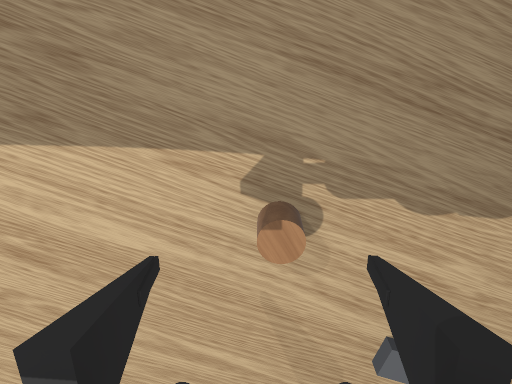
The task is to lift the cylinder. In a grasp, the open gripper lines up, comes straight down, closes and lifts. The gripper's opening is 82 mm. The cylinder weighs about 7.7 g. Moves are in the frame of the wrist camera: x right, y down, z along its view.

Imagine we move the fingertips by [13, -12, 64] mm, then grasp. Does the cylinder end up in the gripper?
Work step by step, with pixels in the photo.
Open fingertips: [211, 219] and [357, 218]
Their height above the table: 3 mm
Way in: clear.
The fingers overlap it by 22 mm from their tips.
Width at the pads: 24 mm
Once gripped, the pads press on it head-on.
Weight: about 7.7 g
Center of mass: [280, 231], 3 mm horizontally from the middle of where it's gripped
The pads can hold that.
Answer: Yes
